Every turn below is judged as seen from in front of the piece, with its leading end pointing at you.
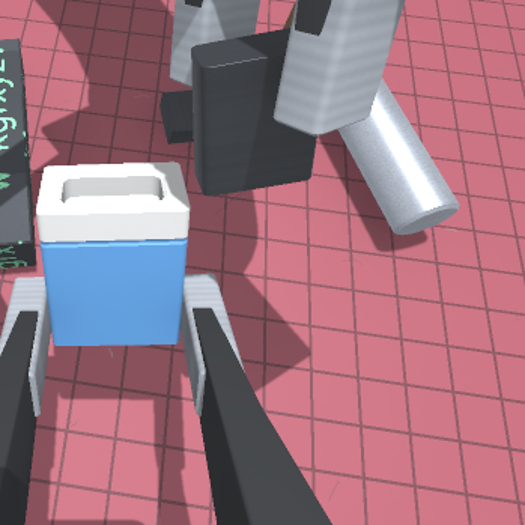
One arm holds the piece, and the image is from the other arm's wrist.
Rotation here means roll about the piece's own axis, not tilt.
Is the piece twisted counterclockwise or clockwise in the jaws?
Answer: counterclockwise
